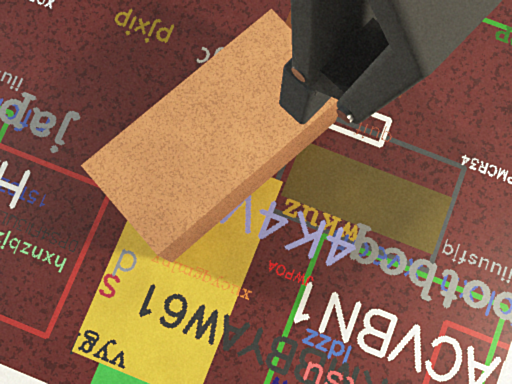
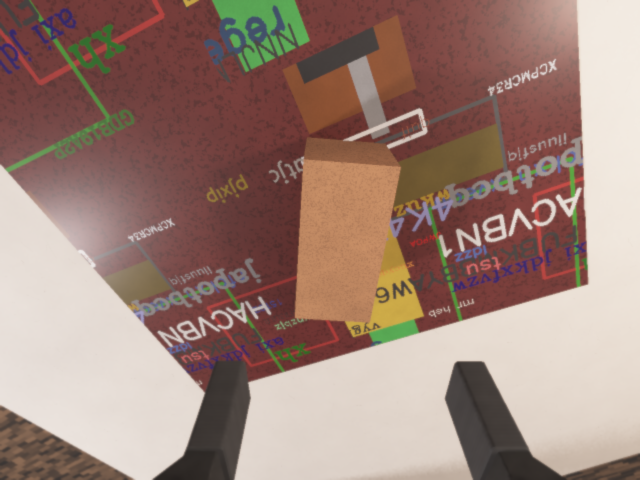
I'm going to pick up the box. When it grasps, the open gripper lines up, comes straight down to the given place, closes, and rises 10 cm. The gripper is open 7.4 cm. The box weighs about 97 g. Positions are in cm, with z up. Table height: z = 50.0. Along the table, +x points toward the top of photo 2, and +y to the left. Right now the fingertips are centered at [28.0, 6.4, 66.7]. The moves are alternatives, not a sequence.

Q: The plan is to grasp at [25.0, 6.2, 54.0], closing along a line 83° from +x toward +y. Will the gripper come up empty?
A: No

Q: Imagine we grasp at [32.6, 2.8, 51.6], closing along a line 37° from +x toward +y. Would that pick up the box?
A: No.

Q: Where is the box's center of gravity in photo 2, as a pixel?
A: [339, 232]
